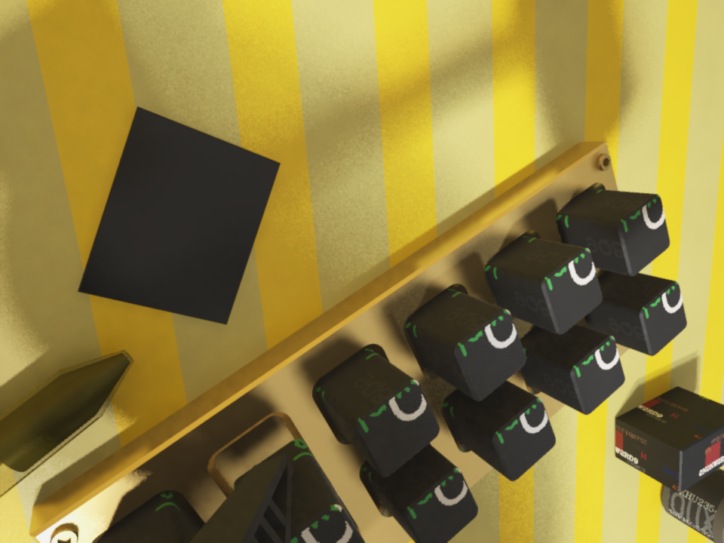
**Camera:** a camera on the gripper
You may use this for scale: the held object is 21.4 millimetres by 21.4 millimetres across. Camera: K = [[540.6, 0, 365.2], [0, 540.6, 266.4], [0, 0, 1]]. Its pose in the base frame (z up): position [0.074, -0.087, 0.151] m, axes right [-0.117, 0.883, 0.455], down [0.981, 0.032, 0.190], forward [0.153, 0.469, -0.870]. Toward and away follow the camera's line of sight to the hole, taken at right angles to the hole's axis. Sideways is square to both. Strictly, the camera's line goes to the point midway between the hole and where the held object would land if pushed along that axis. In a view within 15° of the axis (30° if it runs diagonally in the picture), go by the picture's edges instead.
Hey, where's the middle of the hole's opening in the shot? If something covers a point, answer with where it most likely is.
(264, 465)
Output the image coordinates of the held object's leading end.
(283, 484)
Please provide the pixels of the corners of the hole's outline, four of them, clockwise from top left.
(210, 463), (279, 414), (313, 467), (249, 516)
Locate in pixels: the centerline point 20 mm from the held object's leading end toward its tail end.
(305, 533)
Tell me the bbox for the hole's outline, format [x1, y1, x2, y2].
[210, 414, 313, 516]
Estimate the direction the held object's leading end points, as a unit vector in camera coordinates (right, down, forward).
[-0.39, -0.23, 0.89]
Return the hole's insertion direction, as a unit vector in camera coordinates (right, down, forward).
[-0.46, -0.19, 0.87]
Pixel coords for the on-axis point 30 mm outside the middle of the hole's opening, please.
(301, 529)
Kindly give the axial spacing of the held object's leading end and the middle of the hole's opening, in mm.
12 mm
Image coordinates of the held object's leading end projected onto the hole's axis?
(277, 488)
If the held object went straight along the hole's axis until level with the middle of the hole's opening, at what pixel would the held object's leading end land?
(270, 462)
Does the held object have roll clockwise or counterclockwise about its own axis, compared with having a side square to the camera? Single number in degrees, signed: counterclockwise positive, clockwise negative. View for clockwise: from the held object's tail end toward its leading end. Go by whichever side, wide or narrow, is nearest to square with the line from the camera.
9
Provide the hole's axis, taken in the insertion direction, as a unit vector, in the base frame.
[0.00, 0.00, -1.00]
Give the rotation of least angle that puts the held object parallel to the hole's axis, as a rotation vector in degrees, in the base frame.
[-4, -2, 0]
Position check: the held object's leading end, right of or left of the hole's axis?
Right
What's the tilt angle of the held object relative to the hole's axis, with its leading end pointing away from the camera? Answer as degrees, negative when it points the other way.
0
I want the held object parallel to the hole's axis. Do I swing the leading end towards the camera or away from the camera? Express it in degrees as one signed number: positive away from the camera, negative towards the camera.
0
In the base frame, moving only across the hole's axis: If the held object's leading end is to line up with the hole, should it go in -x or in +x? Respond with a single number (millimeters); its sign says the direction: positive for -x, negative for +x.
-1
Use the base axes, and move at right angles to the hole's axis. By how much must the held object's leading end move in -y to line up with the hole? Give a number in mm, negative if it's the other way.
2
